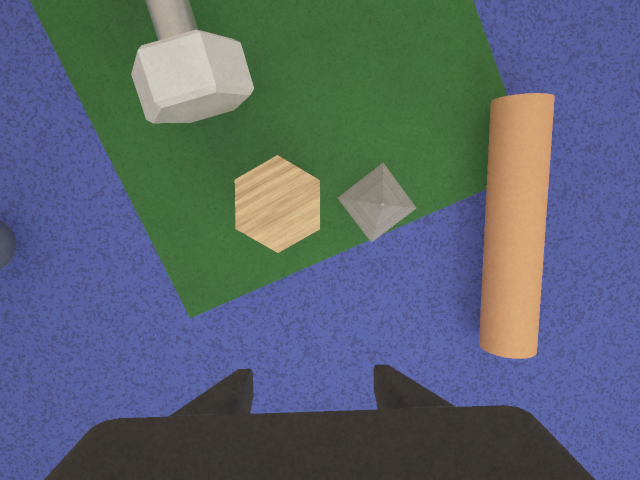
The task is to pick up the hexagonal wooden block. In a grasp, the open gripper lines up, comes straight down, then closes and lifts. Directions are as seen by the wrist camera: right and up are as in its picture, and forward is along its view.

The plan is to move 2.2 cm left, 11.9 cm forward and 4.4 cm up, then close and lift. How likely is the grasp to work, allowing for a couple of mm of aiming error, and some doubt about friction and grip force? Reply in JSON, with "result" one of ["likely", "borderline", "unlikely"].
{"result": "unlikely"}
